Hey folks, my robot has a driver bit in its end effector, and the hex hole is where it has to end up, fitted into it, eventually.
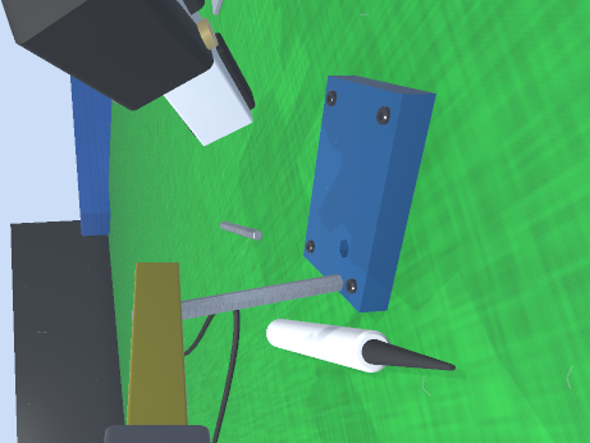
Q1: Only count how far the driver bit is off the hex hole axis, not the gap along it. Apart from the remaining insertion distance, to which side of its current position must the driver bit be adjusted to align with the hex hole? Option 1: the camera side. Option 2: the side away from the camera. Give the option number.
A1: 2
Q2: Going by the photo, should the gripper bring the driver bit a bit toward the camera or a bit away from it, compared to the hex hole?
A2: A bit away from the camera, 4 mm.
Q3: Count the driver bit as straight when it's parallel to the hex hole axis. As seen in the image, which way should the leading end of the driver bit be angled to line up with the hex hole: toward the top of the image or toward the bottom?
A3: bottom
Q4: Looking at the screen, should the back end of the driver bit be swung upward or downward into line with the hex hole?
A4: upward
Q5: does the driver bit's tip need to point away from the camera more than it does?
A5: no
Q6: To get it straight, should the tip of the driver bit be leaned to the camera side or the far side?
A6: Lean it 10° to the camera side.
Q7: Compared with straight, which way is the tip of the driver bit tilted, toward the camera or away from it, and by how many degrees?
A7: Away from the camera, 10°
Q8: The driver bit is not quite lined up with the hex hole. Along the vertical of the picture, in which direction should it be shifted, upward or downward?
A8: Upward
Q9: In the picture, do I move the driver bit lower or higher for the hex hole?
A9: Move it higher in the picture.
